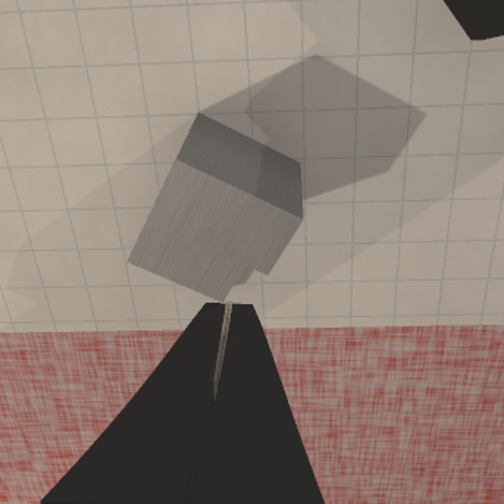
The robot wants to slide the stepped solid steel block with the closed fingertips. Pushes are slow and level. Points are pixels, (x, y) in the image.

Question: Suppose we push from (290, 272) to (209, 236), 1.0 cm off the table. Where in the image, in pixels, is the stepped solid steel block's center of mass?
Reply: (220, 204)

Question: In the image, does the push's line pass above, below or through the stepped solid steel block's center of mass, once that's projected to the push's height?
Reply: Below it

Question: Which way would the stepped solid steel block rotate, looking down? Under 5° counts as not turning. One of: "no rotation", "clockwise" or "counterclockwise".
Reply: clockwise
